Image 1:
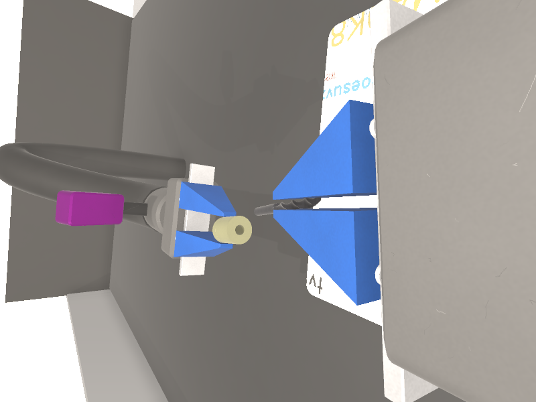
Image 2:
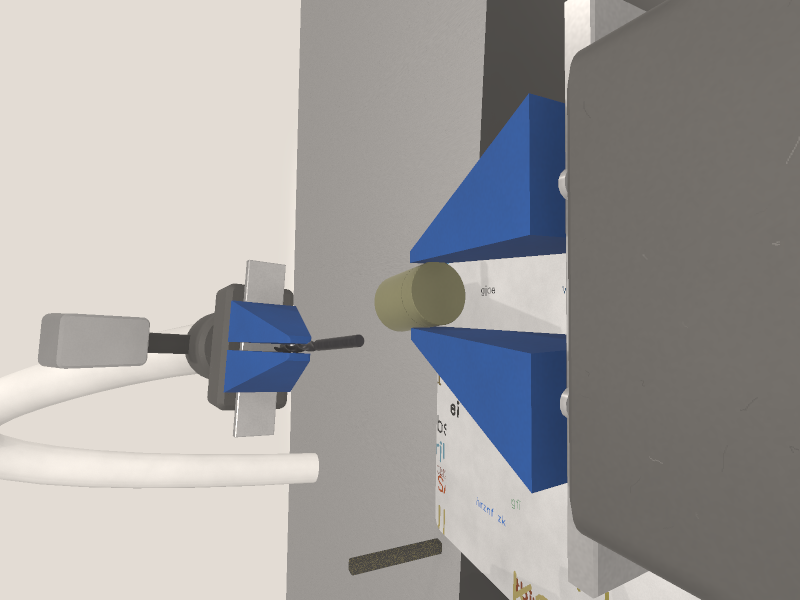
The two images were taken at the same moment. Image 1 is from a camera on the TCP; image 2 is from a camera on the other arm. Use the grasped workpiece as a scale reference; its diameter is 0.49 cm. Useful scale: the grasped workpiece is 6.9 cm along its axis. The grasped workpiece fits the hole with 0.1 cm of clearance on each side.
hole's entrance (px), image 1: (239, 229)
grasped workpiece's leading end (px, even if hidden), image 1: (257, 211)
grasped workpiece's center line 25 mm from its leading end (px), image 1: (273, 208)
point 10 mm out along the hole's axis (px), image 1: (247, 229)
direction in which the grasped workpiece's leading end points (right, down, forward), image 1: [-0.35, 0.09, 0.93]
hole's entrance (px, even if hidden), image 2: (399, 303)
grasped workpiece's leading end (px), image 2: (360, 340)
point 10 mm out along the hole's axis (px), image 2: (386, 307)
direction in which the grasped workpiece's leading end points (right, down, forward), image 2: [0.66, -0.13, -0.74]
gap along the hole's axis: 27.9 mm
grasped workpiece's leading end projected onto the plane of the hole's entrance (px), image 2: (393, 335)
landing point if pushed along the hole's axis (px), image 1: (236, 213)
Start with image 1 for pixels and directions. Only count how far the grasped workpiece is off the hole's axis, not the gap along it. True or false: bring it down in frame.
True
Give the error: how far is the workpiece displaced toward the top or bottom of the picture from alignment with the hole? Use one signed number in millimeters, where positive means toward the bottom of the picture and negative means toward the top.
-10.8 mm
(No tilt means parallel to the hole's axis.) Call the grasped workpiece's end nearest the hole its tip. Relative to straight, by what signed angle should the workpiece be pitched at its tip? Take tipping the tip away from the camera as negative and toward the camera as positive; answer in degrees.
+12.7°
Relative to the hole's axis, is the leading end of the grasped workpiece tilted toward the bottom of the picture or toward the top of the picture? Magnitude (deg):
0.8 degrees down
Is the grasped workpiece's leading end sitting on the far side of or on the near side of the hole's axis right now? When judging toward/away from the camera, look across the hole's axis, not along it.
near side
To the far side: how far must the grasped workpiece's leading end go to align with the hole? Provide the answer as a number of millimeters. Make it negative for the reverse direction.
2.3
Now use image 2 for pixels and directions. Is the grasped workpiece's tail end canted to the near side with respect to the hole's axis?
yes
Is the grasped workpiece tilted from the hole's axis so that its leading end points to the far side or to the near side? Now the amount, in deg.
12.5 degrees to the far side
